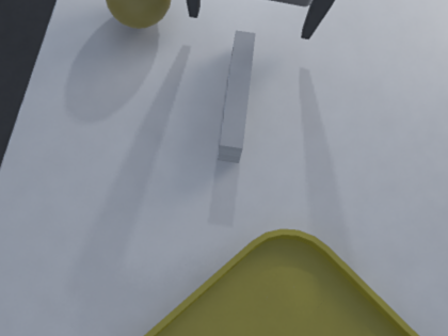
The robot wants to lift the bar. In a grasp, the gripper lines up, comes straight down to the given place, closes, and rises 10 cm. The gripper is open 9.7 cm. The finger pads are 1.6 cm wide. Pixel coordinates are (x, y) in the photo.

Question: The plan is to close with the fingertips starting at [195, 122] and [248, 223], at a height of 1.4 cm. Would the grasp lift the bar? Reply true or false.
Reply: false
